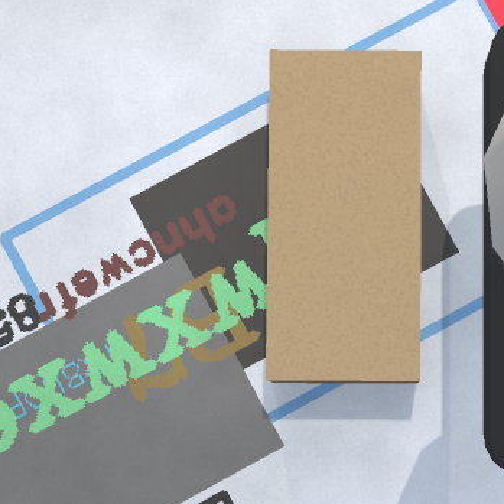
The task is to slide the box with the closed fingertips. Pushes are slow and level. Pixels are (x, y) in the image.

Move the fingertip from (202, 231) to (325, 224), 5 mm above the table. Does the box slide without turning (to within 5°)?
Yes.
